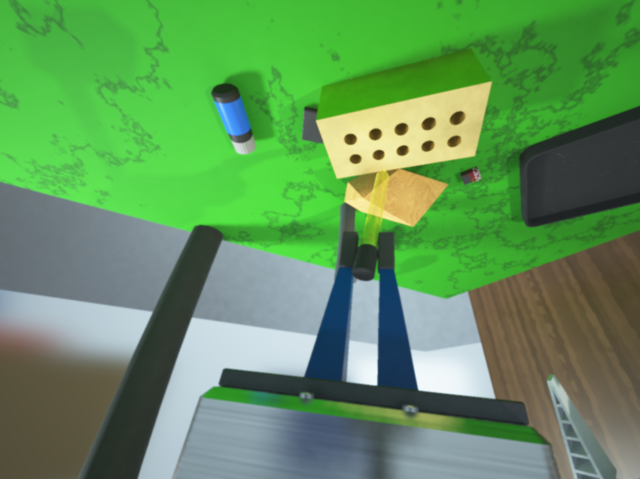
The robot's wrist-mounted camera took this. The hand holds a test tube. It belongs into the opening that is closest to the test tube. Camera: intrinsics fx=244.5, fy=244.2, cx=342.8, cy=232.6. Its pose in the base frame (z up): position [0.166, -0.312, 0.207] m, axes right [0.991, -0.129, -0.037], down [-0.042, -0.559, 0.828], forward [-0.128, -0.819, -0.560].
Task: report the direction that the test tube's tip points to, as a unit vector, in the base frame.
[0.16, -0.19, -0.97]
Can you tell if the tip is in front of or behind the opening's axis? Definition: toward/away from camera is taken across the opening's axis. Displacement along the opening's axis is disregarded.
in front
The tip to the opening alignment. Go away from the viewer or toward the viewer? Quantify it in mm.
away, 4.9 mm
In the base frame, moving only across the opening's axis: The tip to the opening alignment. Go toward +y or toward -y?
-y
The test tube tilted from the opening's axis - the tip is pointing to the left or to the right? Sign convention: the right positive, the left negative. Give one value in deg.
8.5
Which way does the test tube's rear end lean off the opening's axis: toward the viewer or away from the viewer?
toward
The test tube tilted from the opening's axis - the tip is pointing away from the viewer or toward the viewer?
away
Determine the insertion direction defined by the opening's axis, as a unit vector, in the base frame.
[0.00, 0.00, -1.00]
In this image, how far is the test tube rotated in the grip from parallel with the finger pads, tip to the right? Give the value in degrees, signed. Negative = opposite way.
5.4
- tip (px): (383, 170)
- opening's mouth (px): (378, 155)
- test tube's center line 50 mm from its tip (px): (374, 217)
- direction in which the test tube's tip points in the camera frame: [0.22, -0.70, 0.68]
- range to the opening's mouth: 20.2 cm
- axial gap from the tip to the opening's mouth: 23.8 mm
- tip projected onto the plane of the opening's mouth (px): (382, 149)
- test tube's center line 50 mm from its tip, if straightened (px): (388, 228)
